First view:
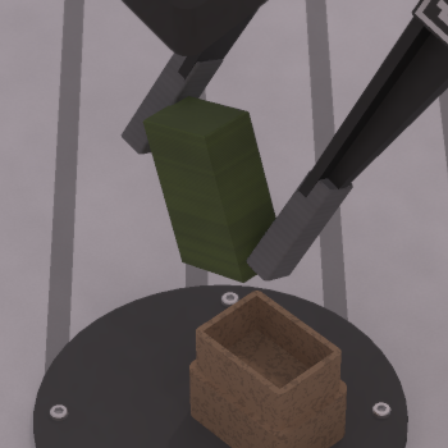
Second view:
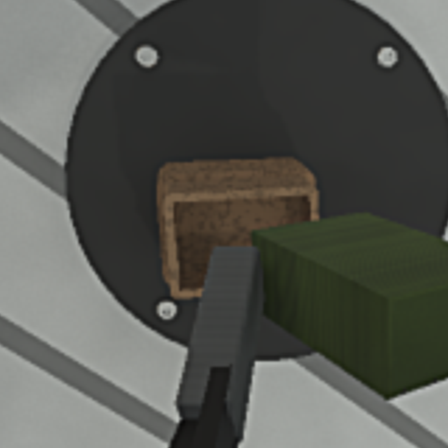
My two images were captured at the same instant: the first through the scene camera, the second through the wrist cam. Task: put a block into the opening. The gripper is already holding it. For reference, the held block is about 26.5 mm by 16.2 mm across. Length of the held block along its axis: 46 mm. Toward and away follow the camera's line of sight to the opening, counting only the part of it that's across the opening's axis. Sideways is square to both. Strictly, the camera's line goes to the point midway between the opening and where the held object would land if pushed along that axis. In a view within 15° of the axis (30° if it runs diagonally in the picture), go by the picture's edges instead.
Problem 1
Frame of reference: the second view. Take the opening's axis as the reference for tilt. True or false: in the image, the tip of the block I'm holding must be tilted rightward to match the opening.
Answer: True
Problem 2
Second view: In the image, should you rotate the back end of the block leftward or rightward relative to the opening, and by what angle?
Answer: Leftward, 18°
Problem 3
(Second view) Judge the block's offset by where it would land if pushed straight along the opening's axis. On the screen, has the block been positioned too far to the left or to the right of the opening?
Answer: It has been positioned too far to the right.
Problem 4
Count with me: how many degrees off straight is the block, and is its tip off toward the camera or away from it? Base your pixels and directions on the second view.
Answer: 8 degrees, toward the camera.
